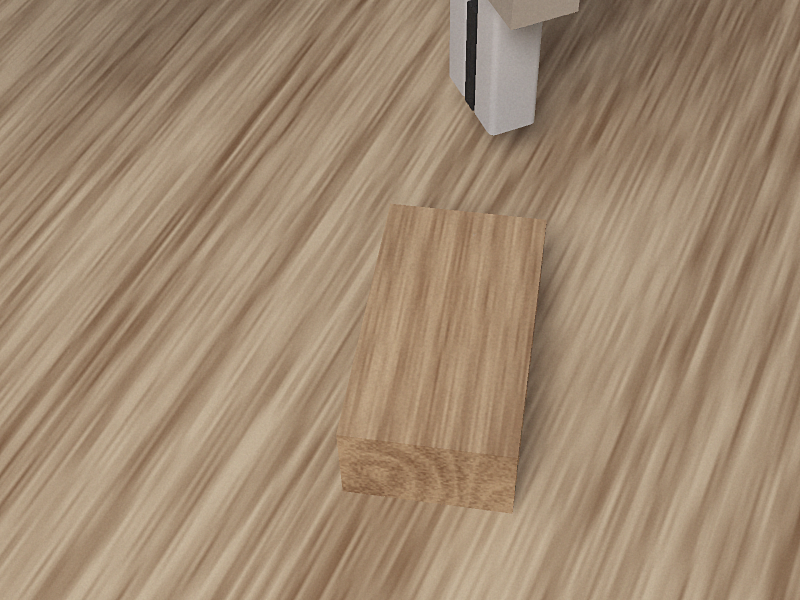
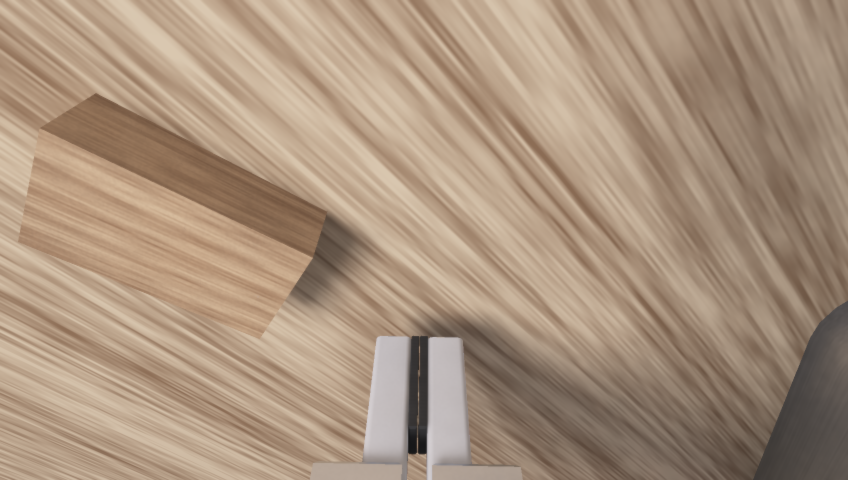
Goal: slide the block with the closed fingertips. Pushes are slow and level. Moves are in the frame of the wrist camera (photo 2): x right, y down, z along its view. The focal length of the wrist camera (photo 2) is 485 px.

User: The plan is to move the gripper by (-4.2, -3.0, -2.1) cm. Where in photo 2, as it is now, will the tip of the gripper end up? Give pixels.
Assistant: (265, 257)

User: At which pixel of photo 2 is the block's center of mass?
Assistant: (184, 225)

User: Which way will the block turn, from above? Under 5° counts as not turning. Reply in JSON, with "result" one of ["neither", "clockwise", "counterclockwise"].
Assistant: {"result": "counterclockwise"}
